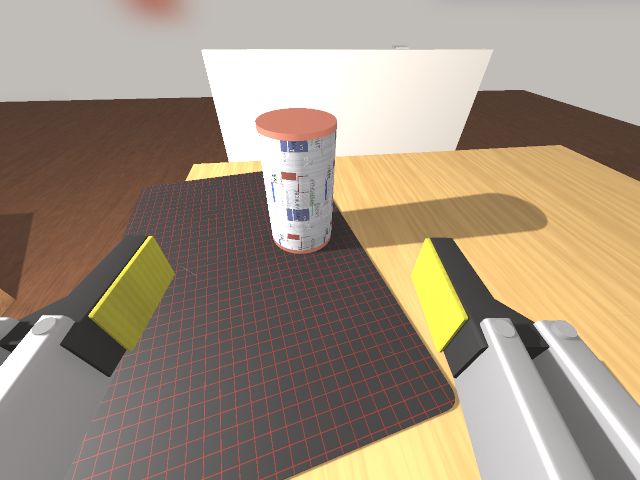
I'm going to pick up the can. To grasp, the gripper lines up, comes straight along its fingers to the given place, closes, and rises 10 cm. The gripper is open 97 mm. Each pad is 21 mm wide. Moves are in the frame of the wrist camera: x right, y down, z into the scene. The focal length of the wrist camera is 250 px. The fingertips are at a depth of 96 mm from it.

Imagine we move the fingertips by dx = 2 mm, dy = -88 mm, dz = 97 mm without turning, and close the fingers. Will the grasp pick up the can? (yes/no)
no

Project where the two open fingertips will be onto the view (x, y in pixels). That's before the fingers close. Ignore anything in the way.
(245, 133) and (370, 134)

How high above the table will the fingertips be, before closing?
117 mm
